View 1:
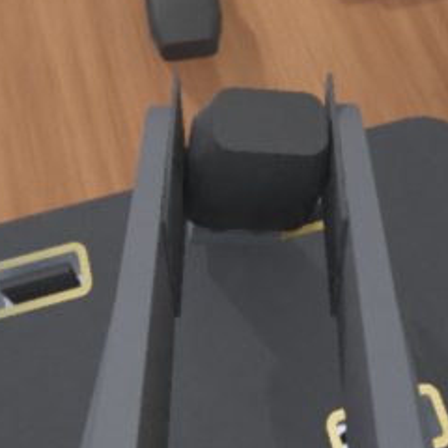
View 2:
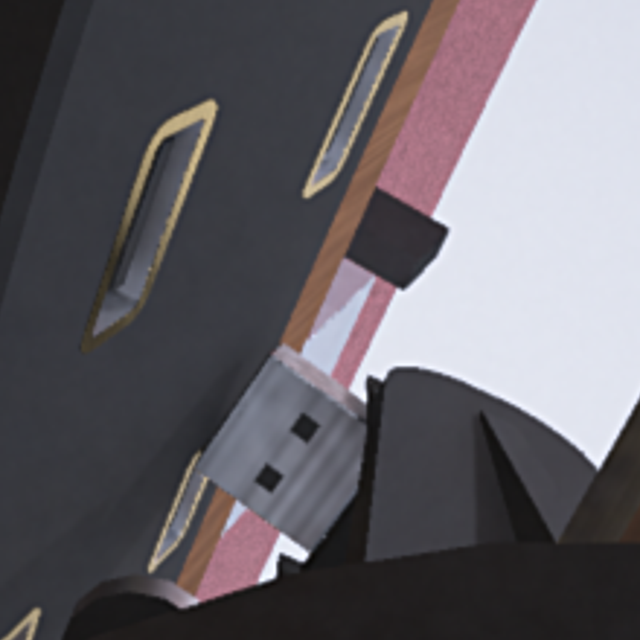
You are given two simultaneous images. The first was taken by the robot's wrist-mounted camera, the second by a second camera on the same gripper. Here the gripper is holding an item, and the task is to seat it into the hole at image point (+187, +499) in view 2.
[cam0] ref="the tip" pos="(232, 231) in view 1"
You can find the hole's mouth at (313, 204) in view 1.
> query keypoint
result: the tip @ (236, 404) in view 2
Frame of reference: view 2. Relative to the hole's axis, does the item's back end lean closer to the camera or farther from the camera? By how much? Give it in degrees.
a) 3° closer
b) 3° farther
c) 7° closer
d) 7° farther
d
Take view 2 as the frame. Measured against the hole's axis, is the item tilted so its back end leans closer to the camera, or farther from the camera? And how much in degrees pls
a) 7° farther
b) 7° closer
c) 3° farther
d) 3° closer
a
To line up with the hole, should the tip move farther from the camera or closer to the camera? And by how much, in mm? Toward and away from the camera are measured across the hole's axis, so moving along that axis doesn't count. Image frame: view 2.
8.1 mm farther
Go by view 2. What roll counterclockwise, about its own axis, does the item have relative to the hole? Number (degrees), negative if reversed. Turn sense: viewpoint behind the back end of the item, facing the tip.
-16
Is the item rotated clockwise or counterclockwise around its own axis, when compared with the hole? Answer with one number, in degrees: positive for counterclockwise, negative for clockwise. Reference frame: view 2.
-16
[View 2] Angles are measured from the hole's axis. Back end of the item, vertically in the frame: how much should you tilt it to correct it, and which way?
5°, up
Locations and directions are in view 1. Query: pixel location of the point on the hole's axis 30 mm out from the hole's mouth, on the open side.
(339, 112)
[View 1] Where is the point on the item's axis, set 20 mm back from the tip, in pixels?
(255, 164)
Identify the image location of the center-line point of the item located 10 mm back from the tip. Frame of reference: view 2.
(336, 476)
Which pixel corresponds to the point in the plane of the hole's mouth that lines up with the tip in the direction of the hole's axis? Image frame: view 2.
(225, 398)
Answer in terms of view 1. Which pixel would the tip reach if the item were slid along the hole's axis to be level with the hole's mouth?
(232, 233)
